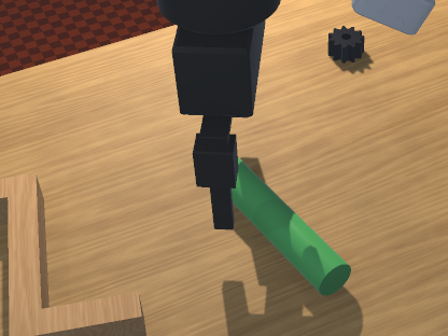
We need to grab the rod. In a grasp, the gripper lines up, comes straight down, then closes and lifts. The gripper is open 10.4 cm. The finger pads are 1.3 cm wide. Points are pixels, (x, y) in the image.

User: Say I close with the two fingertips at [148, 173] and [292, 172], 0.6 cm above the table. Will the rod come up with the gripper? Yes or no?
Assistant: No
